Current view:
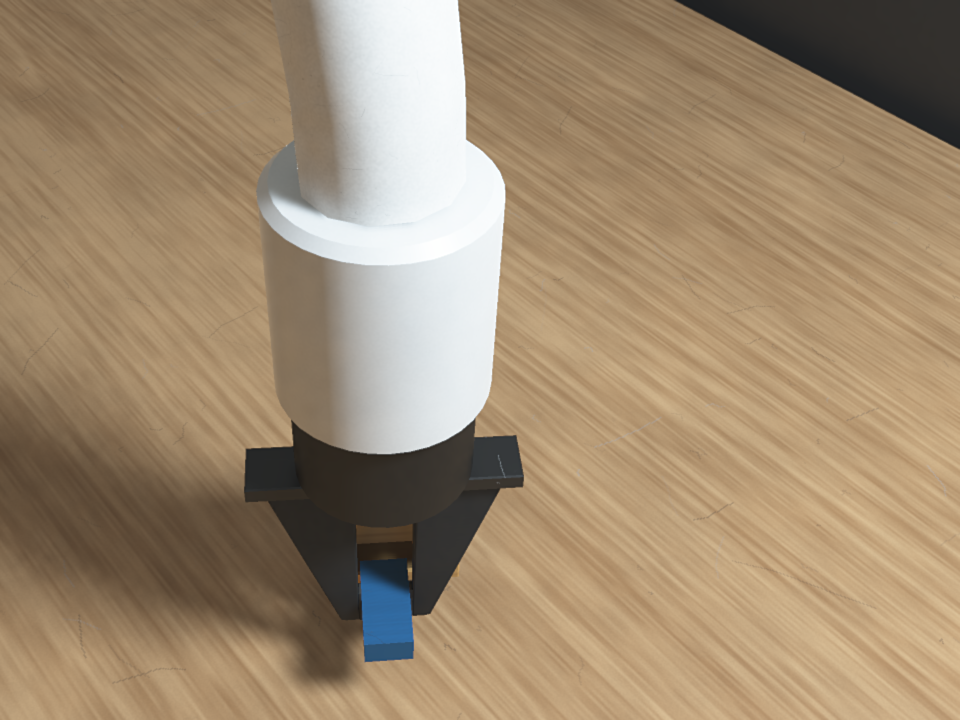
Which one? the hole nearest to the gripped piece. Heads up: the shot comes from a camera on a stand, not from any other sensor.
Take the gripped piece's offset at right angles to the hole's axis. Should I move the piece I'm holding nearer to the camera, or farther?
I should move it nearer.

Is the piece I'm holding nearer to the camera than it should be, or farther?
It's farther than it should be.

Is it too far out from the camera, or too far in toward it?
Too far out from the camera, 2.9 mm.
